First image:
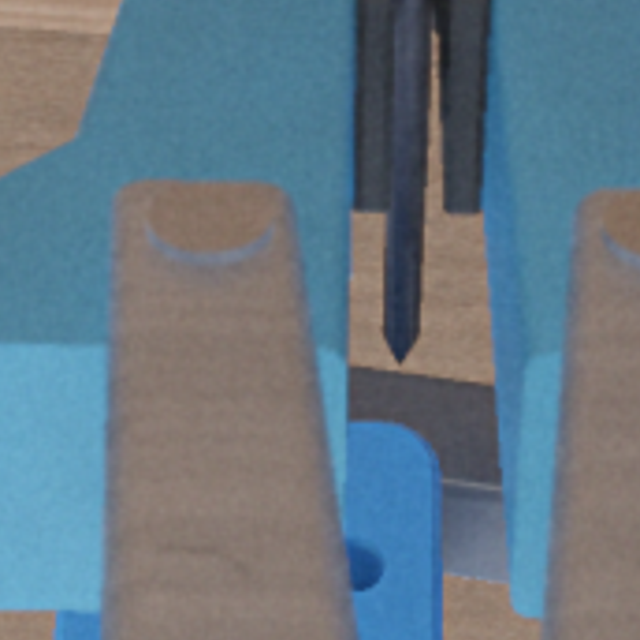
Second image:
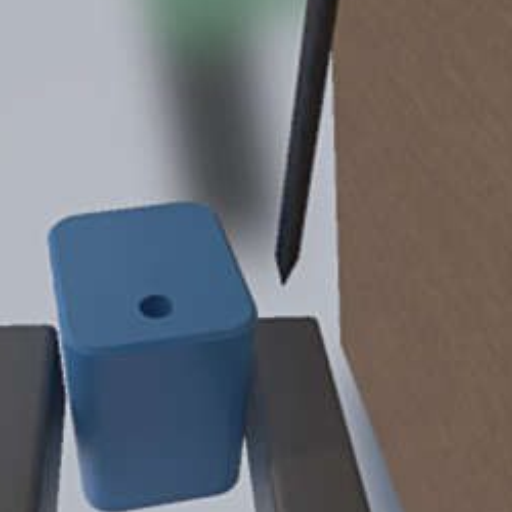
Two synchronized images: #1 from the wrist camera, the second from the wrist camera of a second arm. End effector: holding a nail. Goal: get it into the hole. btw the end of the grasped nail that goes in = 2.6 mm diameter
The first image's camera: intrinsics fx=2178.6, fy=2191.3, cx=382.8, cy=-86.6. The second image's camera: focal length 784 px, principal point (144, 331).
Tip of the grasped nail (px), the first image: (399, 362)
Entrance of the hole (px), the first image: (355, 564)
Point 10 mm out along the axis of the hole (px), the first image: (357, 492)
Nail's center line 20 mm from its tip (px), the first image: (406, 195)
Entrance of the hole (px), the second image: (155, 306)
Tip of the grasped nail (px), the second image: (283, 284)
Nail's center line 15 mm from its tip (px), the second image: (299, 164)
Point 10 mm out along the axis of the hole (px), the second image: (155, 235)
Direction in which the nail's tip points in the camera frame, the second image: [0.02, 0.72, 0.70]
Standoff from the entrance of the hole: 0.33 cm
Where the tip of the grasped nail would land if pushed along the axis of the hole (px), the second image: (280, 306)
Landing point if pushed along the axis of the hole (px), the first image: (398, 386)
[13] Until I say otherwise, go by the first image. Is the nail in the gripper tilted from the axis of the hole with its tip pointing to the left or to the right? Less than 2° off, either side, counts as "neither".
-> neither
